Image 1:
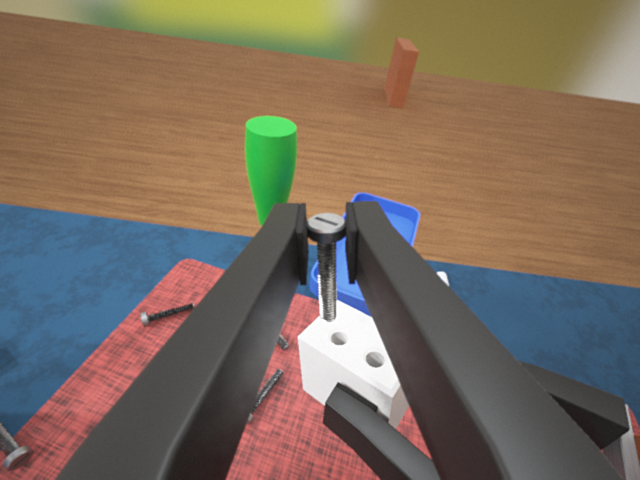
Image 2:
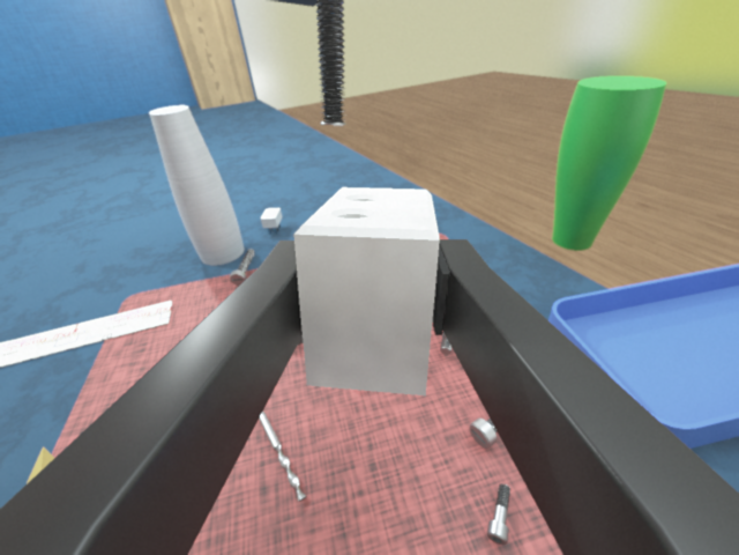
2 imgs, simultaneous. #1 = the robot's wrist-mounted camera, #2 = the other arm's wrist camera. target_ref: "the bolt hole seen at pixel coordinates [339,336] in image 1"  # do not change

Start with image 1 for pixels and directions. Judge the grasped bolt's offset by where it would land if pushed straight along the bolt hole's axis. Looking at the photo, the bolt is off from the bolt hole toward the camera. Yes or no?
Yes

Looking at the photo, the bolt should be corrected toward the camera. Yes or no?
No

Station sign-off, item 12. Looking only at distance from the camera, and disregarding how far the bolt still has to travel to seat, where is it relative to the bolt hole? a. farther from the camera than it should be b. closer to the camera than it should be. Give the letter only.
b

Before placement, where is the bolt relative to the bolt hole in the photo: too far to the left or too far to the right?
It's too far to the left.

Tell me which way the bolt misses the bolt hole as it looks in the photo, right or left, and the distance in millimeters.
Left, 5.2 millimeters
